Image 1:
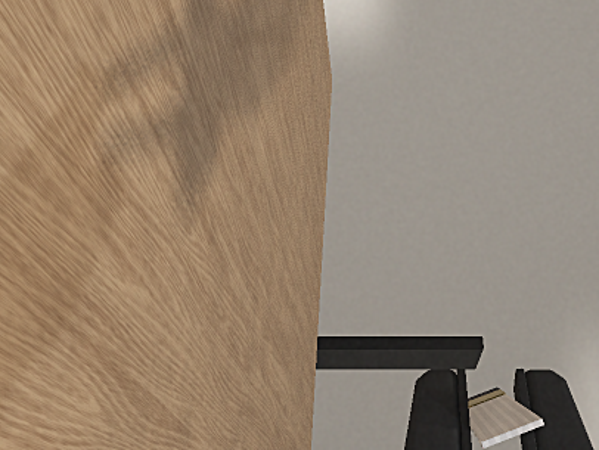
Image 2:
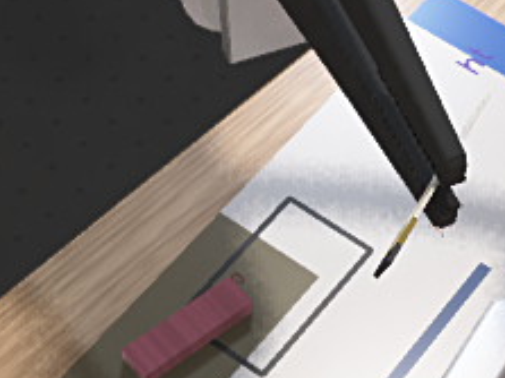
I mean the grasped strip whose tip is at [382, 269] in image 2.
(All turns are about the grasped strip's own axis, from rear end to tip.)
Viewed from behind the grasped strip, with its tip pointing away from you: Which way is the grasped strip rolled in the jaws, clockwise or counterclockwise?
counterclockwise
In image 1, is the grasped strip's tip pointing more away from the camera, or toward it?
away
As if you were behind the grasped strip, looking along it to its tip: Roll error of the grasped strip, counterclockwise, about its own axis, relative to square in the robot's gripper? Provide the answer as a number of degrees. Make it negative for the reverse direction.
+19
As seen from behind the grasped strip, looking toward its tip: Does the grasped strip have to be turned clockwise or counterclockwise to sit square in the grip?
clockwise
